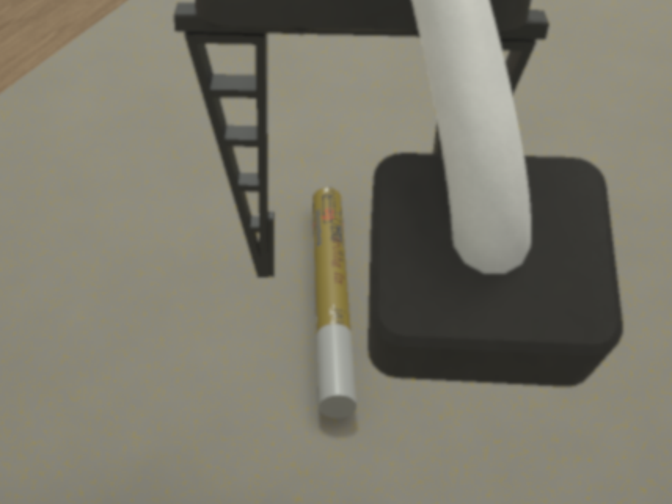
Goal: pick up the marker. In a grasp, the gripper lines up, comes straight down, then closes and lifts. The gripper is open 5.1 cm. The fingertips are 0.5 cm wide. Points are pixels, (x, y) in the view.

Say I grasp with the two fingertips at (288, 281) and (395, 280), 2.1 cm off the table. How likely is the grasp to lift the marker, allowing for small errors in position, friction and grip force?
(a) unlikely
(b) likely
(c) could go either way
a
